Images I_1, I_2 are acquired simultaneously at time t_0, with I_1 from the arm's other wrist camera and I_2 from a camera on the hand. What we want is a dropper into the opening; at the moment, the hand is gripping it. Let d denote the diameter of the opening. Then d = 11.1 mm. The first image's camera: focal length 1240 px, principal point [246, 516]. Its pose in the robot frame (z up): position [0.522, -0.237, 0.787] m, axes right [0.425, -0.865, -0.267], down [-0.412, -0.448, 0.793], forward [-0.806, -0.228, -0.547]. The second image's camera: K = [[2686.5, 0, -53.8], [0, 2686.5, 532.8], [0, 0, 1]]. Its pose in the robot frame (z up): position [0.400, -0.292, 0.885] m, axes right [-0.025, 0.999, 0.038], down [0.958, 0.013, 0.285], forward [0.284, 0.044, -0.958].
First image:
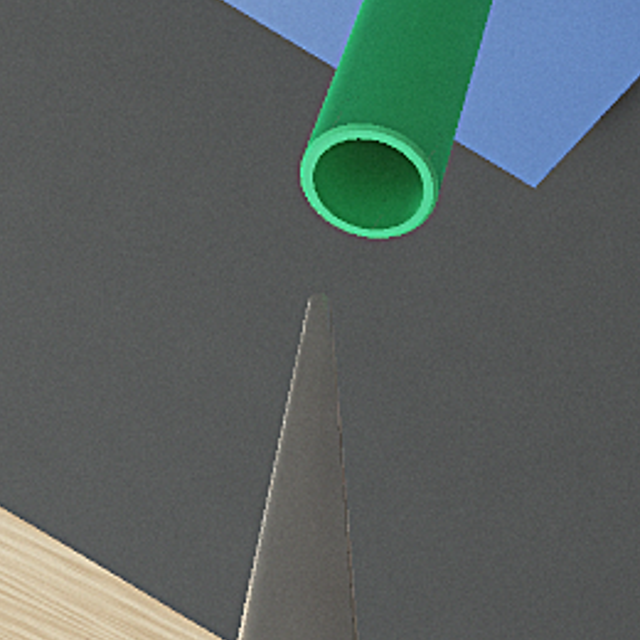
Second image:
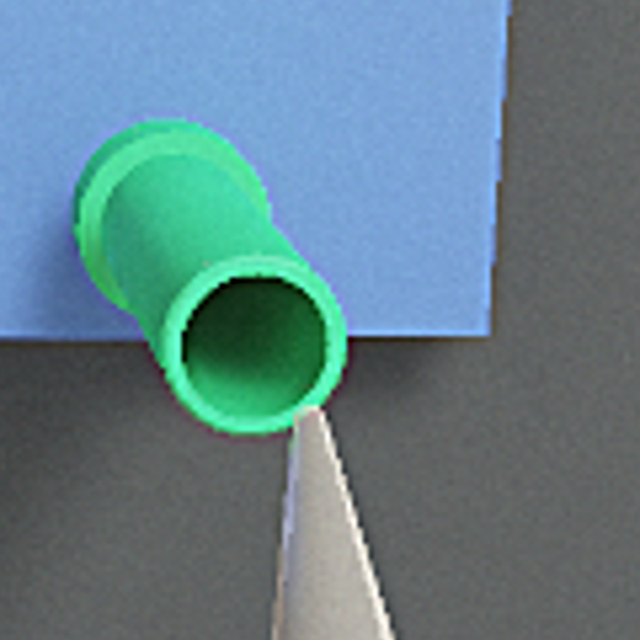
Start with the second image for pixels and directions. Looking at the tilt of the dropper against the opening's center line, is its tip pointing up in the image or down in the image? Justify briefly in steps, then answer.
Tip at [309, 417]
20 mm back along its center line: [323, 560]
If it were straight, that would be at [364, 497]
The difference has a component of 64.8 px down in the image
At about 15.72 px/mm, that's 64.8 / 15.72 = 4.1 mm
Its rear end leans asin(4.1 / 20) = 12° that way, so its tip points up in the image
So: up
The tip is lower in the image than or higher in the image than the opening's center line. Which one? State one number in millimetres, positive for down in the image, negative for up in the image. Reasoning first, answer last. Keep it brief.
Tip at [309, 417], opening at [254, 347]
Gap along the axis ≈ 17.8 mm
Pushed straight in, it lands at [268, 358]
Its miss has a component of 11.9 px down in the image
Scale that way ≈ 13.19 px/mm
Offset = 11.9 / 13.19 = 0.9 mm
So: 0.9
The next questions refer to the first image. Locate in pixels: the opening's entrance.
[367, 185]
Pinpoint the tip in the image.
[319, 302]
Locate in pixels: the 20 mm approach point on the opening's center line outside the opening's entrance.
[319, 331]
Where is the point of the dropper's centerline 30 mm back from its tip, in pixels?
[303, 556]
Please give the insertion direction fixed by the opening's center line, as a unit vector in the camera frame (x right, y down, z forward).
[0.27, -0.79, 0.55]
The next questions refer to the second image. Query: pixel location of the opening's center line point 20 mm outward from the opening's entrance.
[299, 412]
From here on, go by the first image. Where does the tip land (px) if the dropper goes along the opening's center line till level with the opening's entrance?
[362, 174]
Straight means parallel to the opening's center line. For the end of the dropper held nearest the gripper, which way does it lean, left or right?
right
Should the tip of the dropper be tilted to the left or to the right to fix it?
The tip should be tilted to the right.
